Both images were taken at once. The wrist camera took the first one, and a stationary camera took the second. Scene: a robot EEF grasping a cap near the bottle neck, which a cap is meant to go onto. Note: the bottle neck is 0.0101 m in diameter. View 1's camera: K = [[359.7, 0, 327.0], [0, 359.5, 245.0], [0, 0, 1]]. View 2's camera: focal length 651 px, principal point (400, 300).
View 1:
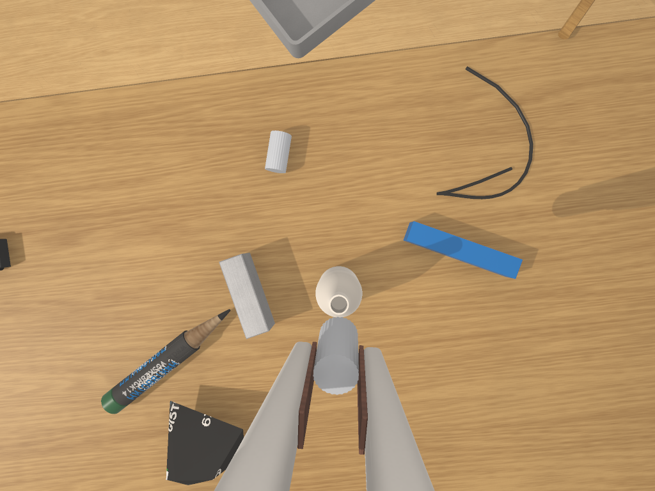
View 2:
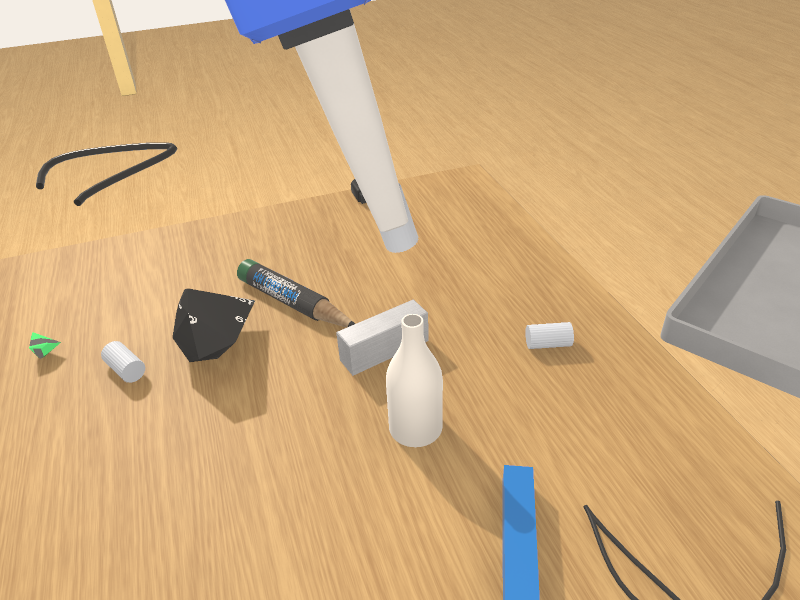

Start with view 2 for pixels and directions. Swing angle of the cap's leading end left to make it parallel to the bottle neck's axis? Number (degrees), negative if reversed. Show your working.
Leading end at (402, 242)
10 mm back along its center line: (395, 222)
If it were straight, that would be at (401, 221)
The difference has a component of 6.2 px left
At about 2.46 px/mm, that's 6.2 / 2.46 = 2.5 mm
Its back end leans asin(2.5 / 10) = 14° that way, so its leading end points right
Answer: 14

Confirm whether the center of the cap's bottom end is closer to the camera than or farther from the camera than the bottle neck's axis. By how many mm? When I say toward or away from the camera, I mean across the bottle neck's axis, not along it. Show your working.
Leading end at (402, 242), bottle neck at (412, 320)
Gap along the axis ≈ 43.4 mm
Pushed straight on, it lands at (405, 321)
Its miss has a component of 0.8 px closer to the camera
Scale that way ≈ 1.41 px/mm
Offset = 0.8 / 1.41 = 0.6 mm
Answer: 0.6 mm closer

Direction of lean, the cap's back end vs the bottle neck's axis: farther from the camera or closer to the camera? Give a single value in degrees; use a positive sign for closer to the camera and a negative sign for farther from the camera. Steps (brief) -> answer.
Leading end at (402, 242)
10 mm back along its center line: (395, 222)
If it were straight, that would be at (401, 221)
The difference has a component of 0.2 px closer to the camera
At about 1.3 px/mm, that's 0.2 / 1.3 = 0.2 mm
Its back end leans asin(0.2 / 10) = 1° that way, so its leading end points farther from the camera
Answer: 1
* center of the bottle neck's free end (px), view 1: (338, 304)
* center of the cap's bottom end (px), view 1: (338, 334)
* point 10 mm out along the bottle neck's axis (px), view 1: (338, 308)
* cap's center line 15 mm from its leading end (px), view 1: (337, 356)
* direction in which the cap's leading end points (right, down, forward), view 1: [0.06, -0.26, 0.96]
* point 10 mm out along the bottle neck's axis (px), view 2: (411, 303)
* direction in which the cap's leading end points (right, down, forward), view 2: [0.29, 0.74, 0.61]
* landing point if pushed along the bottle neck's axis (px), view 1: (338, 311)
